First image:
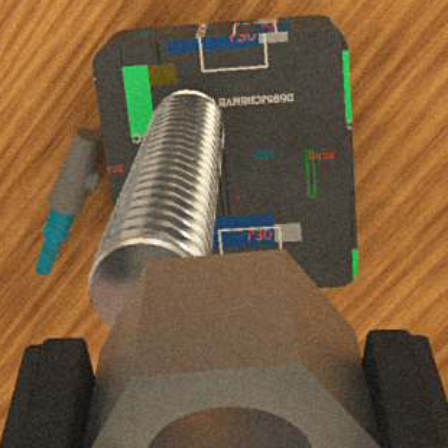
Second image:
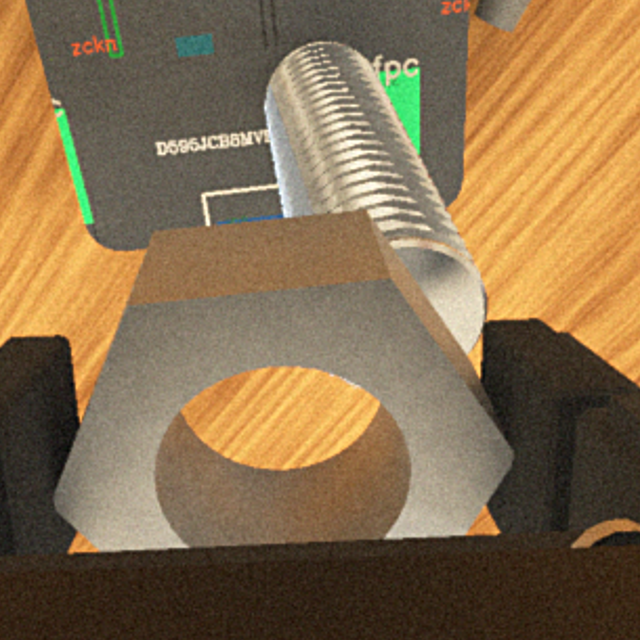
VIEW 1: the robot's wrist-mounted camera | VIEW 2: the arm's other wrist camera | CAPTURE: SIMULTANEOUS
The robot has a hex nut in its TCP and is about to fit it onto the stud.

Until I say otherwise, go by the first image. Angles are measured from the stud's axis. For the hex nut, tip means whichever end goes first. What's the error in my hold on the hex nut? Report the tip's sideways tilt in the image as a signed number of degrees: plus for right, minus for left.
-5°
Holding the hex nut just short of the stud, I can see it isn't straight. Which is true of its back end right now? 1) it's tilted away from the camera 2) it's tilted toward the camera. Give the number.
1
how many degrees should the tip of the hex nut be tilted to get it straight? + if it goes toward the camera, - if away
-9°
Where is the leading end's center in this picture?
(226, 338)
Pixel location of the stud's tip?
(145, 293)
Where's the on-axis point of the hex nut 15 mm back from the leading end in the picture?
(228, 426)
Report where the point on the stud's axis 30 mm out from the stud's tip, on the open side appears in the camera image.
(109, 434)
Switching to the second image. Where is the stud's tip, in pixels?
(399, 323)
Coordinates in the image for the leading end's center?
(279, 381)
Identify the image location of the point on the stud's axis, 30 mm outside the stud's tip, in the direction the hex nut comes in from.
(455, 487)
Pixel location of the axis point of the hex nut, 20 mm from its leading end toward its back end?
(283, 478)
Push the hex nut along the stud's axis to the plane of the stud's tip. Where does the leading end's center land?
(273, 329)
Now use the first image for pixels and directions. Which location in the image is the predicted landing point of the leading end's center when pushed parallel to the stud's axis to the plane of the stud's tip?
(229, 295)
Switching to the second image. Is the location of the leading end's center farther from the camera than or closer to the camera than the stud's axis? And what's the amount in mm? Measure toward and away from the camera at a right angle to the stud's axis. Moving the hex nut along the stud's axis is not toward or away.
Closer, 4 mm
